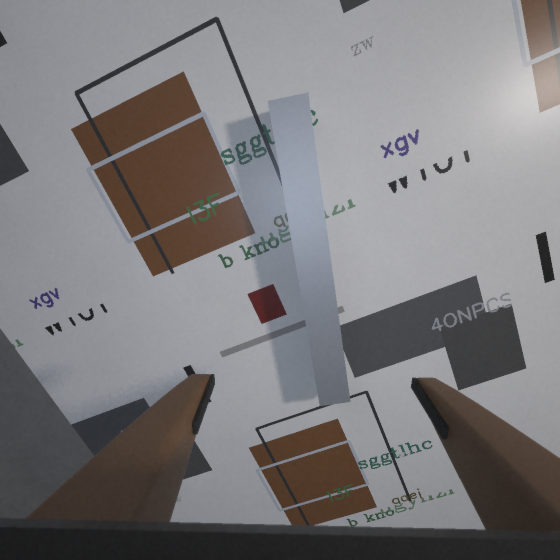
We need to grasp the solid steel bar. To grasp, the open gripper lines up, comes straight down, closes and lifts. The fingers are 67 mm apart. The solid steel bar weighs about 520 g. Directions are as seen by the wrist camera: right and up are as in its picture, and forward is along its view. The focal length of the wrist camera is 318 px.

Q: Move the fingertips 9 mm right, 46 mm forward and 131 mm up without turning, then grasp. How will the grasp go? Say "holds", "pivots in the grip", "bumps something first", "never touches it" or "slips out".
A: never touches it
